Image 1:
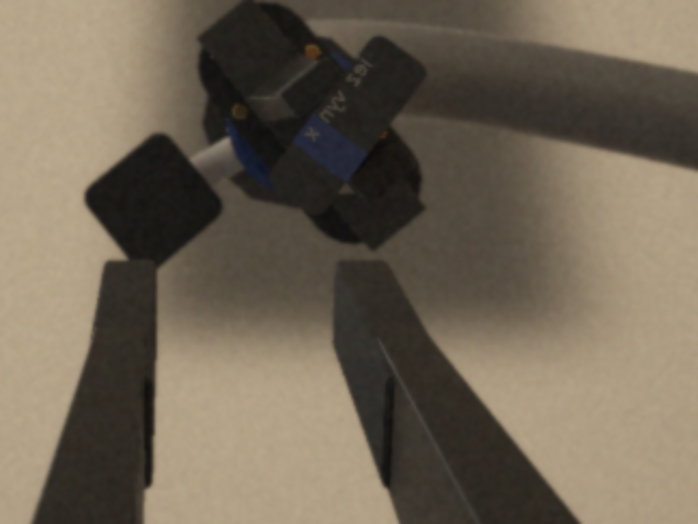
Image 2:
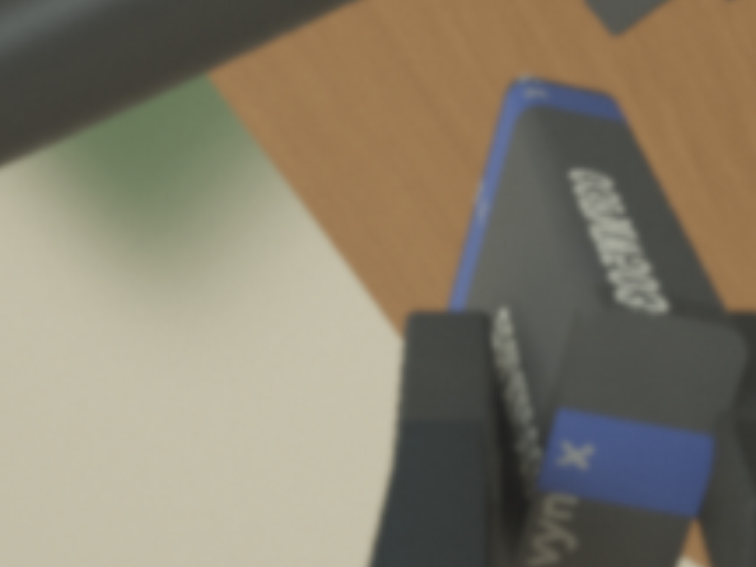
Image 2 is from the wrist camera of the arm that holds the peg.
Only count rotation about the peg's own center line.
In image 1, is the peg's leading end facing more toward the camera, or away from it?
Toward
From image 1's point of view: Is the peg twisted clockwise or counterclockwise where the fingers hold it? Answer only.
Counterclockwise
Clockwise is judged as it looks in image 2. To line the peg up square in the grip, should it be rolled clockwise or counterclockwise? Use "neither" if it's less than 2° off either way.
Counterclockwise
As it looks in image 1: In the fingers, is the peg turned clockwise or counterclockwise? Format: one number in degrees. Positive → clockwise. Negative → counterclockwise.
-14
